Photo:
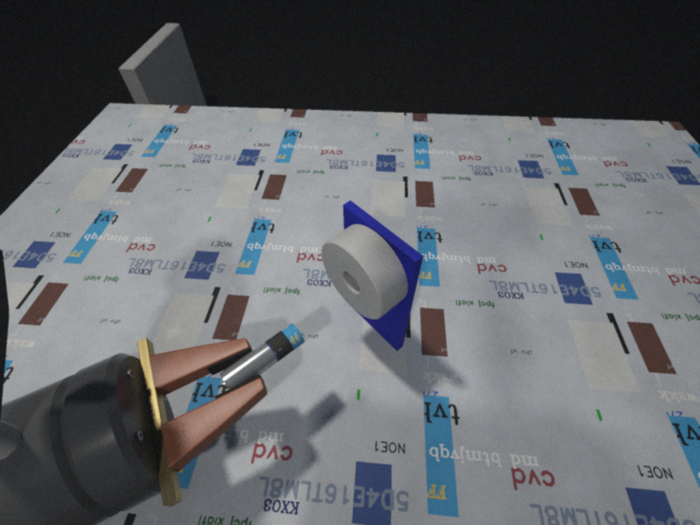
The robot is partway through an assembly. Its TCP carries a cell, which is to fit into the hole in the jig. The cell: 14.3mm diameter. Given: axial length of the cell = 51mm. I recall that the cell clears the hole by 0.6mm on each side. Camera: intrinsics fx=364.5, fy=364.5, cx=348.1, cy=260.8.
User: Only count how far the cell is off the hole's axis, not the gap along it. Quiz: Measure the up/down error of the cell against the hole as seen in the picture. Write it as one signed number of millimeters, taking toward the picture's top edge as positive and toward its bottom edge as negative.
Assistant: -6 mm
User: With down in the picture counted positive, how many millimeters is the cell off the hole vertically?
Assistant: 6 mm
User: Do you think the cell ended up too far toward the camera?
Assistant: No
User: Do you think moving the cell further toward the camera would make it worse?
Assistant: No
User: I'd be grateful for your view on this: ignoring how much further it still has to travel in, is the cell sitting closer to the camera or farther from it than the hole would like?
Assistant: farther
